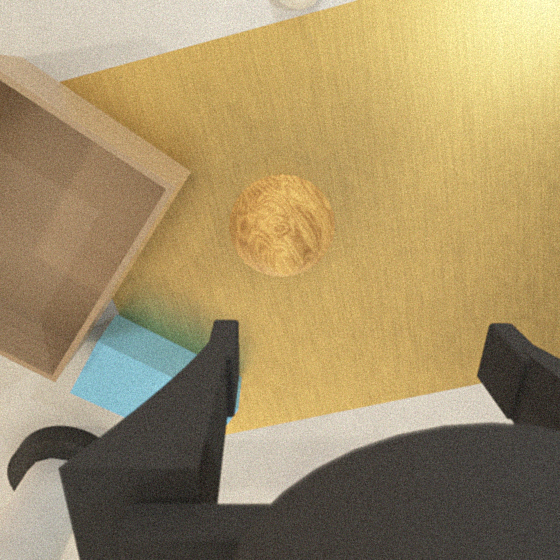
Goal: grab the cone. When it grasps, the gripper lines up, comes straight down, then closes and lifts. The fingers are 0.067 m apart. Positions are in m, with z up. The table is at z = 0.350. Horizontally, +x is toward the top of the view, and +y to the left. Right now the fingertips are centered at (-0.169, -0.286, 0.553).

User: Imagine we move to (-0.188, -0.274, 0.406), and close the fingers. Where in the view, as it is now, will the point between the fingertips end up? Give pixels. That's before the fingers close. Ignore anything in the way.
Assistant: (293, 243)

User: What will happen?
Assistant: It's held firmly, and lifts cleanly.

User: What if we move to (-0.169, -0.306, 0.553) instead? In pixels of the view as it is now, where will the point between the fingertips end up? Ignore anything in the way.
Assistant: (435, 348)

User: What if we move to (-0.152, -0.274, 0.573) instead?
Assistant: (330, 331)

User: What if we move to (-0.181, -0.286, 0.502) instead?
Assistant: (334, 305)

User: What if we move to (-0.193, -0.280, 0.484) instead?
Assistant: (315, 311)

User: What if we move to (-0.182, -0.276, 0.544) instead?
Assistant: (322, 370)
